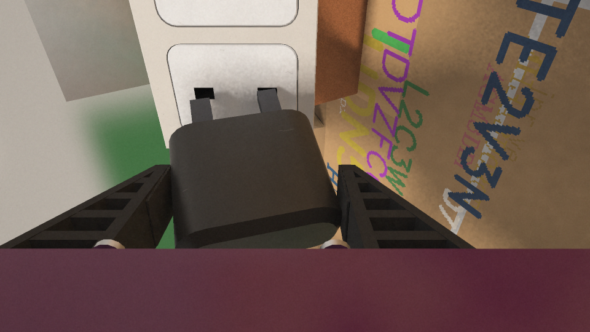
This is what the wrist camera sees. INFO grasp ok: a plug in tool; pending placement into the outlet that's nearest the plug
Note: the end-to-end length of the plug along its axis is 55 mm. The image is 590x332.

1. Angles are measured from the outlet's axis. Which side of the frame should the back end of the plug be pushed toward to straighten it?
Left
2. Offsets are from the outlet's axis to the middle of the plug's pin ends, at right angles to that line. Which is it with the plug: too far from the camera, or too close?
Too close to the camera, 1 mm.
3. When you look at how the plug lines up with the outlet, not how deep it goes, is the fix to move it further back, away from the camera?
Yes
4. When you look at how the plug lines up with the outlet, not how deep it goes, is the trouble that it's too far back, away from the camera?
No
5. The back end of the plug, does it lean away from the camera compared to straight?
Yes
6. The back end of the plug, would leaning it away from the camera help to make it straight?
No
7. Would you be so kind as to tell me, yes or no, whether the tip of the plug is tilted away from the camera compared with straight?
No
